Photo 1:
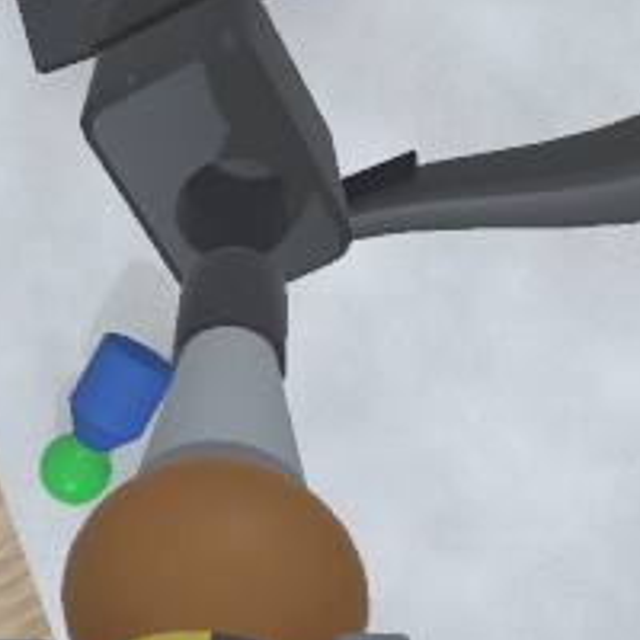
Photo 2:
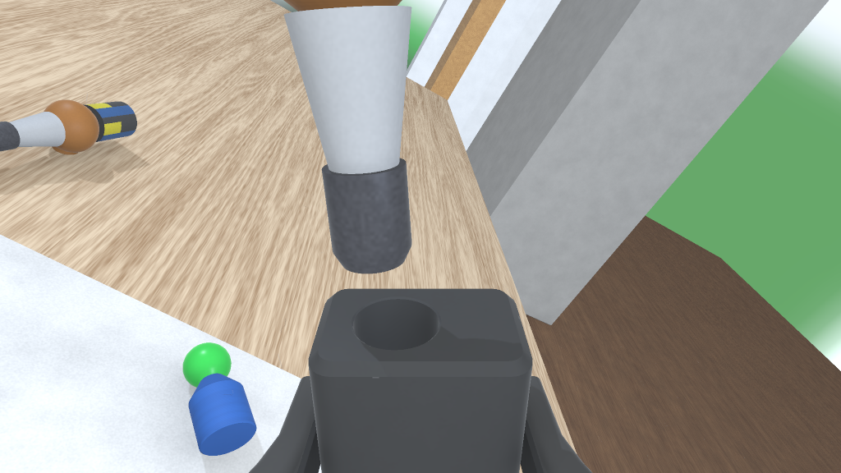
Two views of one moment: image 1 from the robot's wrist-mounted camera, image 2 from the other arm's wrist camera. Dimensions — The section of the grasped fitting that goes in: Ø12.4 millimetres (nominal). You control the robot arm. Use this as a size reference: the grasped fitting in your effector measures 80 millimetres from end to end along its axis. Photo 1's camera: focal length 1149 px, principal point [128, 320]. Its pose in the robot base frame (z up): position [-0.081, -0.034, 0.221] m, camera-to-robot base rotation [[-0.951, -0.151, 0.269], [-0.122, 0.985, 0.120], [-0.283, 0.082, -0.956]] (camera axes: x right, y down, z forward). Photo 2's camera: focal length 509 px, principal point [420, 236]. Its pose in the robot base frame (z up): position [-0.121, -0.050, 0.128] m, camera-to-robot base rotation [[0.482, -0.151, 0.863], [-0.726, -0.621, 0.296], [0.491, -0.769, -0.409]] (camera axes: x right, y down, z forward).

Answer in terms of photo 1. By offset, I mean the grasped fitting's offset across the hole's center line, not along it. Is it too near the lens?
No
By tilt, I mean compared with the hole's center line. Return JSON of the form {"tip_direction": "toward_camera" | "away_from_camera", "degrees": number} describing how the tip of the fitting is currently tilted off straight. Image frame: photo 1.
{"tip_direction": "toward_camera", "degrees": 5.3}
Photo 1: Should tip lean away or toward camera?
away
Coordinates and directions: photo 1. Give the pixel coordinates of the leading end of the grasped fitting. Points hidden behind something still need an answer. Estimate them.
[234, 281]
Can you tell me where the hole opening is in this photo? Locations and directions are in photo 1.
[234, 212]
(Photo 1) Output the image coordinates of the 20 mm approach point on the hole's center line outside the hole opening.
[236, 295]
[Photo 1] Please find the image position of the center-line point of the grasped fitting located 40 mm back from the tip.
[217, 539]
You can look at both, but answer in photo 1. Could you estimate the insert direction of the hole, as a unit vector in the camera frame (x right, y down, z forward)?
[0.07, -0.53, 0.85]
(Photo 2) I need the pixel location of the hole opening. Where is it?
[396, 321]
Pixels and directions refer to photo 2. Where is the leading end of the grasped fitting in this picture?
[373, 260]
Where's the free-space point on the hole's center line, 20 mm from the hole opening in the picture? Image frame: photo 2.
[393, 207]
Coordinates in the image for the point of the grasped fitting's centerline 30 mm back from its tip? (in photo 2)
[353, 58]
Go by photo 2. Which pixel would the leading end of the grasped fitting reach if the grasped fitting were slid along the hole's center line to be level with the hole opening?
[376, 314]
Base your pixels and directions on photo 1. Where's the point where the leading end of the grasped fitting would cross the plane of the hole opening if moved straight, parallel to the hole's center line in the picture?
[233, 240]
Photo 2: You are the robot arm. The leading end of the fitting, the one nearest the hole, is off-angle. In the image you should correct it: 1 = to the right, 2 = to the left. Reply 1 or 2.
2
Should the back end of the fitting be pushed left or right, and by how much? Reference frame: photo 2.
Right, 3.0°
